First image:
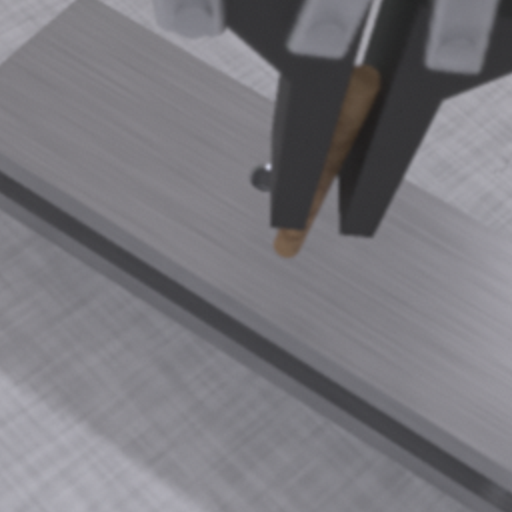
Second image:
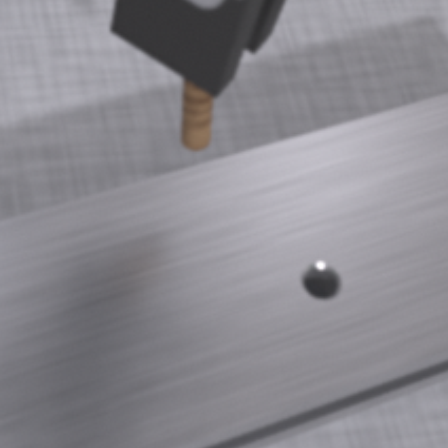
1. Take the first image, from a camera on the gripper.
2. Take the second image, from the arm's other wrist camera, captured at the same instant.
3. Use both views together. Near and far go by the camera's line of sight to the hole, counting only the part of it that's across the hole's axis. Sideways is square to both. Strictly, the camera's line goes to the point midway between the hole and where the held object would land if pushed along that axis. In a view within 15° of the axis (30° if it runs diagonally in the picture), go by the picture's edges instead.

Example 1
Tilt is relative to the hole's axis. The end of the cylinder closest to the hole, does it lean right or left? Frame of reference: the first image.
It leans left.

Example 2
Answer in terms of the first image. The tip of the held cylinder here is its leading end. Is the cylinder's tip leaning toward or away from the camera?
It's leaning away from the camera.

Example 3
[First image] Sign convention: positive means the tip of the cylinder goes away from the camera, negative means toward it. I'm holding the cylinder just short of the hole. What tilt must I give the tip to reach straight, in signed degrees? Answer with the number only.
-10

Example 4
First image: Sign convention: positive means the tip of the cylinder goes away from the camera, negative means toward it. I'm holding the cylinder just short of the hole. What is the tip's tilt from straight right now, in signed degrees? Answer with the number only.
10

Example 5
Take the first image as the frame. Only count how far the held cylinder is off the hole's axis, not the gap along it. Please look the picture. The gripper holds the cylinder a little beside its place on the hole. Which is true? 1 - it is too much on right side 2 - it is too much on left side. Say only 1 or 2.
1

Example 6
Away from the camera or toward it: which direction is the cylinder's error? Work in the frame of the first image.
Toward the camera.

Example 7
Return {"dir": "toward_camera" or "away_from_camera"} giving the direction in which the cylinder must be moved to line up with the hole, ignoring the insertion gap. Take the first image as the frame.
{"dir": "away_from_camera"}

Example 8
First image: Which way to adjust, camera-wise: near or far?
Far.
